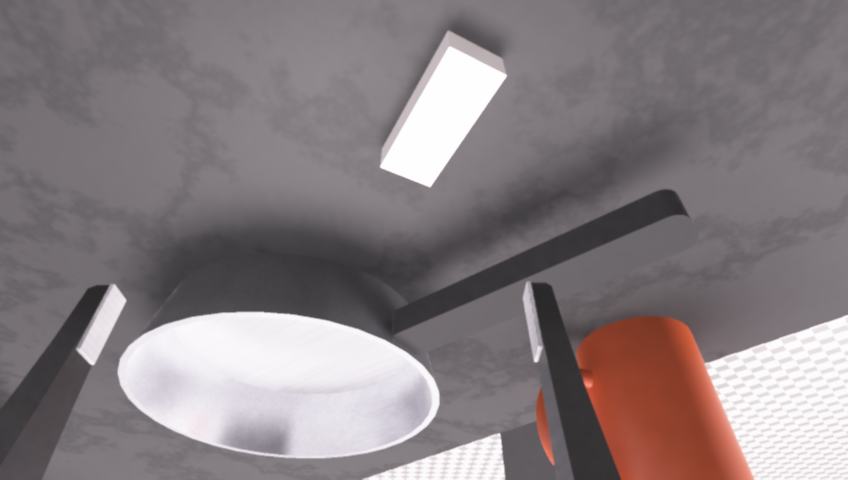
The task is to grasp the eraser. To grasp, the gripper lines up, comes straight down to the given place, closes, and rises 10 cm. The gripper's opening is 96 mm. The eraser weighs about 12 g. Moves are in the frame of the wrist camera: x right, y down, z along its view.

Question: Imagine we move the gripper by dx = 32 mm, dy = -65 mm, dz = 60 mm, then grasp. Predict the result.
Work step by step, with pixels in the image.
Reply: Open fingertips: [311, 93] and [580, 91]
Their height above the table: 7 mm
Way in: clear.
The fingers overlap it by 5 mm from their tips.
Width at the pads: 26 mm
Once gripped, the pads press on it about 20° from head-on.
Weight: about 12 g
Center of mass: [438, 115], 12 mm horizontally from the middle of where it's gripped
The pads can hold that.
Answer: It's held firmly, and lifts cleanly.

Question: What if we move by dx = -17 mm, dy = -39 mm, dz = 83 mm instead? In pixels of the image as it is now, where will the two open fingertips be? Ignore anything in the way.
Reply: [202, 174] and [440, 173]

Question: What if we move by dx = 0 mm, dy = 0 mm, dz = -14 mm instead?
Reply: [81, 298] and [537, 295]

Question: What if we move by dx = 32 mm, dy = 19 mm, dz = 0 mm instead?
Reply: [255, 373] and [658, 370]

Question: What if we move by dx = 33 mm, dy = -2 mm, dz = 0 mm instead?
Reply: [259, 282] and [662, 279]
